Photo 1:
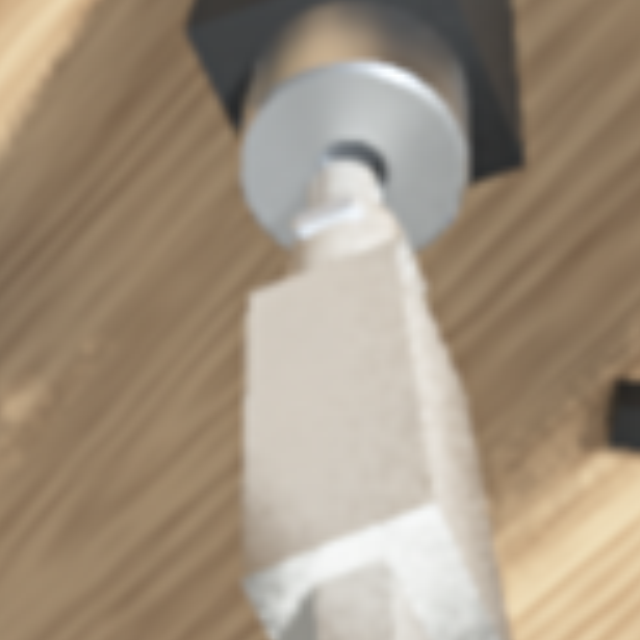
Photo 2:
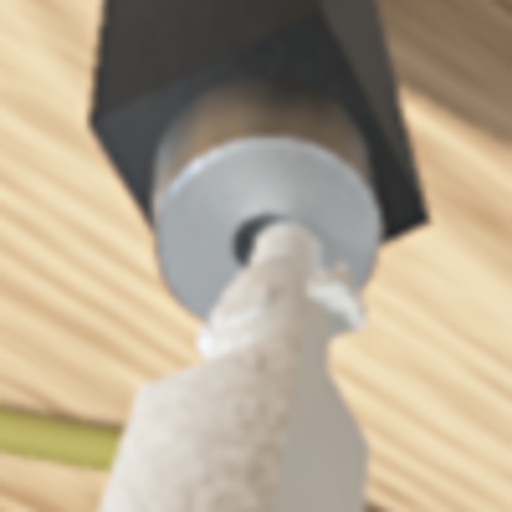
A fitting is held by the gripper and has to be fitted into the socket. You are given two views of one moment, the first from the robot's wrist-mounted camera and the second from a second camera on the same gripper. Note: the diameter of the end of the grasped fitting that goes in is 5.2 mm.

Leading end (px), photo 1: (344, 192)
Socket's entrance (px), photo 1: (351, 171)
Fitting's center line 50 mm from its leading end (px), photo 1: (377, 549)
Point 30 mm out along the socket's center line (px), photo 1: (330, 398)
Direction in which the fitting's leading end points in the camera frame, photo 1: [-0.10, -0.41, 0.90]
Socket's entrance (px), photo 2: (267, 244)
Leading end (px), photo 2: (287, 253)
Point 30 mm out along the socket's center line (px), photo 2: (284, 466)
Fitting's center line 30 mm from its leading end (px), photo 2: (248, 446)
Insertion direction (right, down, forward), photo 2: [-0.01, -0.52, 0.85]
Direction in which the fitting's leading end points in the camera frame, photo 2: [0.12, -0.45, 0.88]
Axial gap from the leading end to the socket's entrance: 0.5 mm
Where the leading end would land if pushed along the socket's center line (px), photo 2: (287, 249)
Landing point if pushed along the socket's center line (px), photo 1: (344, 188)
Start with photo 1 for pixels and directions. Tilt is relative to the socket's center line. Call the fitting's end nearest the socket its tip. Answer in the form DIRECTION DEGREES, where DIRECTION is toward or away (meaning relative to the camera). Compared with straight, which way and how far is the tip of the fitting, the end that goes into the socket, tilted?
away 7
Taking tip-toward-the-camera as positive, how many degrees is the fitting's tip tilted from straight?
-7 degrees
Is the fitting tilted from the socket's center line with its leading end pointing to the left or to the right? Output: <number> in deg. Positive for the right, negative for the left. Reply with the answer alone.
-4
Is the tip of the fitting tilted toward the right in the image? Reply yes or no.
no
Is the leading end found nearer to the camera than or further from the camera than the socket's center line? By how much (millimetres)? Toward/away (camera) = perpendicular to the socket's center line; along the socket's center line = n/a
Further, 1.5 mm
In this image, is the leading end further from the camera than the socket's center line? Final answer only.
Yes
